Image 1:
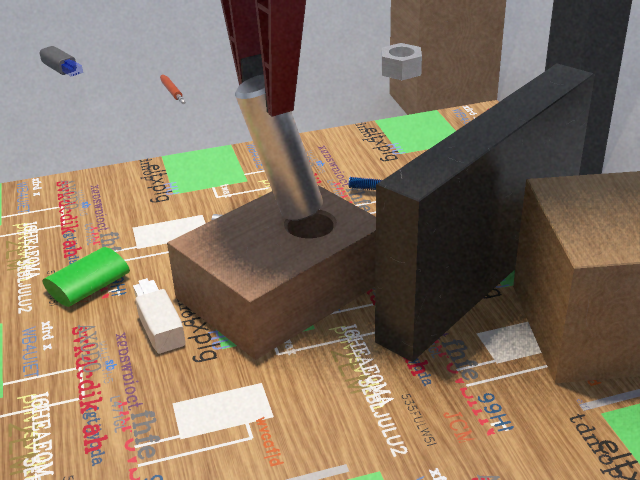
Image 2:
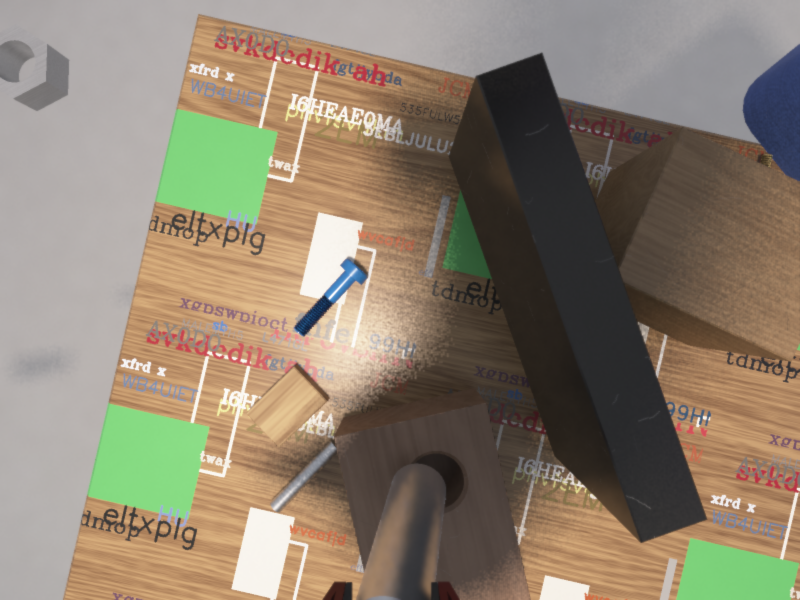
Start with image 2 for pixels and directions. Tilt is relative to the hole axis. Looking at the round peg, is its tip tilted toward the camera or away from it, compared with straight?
toward
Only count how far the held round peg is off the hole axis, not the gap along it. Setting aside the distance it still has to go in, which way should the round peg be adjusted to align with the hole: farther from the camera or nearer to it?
Farther
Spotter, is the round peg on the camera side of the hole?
Yes
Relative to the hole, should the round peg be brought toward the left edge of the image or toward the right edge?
It should be brought toward the right edge.
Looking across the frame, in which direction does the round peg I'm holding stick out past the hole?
To the left.
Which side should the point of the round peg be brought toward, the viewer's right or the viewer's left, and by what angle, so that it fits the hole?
The viewer's left, 11°
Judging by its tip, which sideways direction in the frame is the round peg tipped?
Right
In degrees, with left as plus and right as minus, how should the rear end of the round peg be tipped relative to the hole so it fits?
-11°
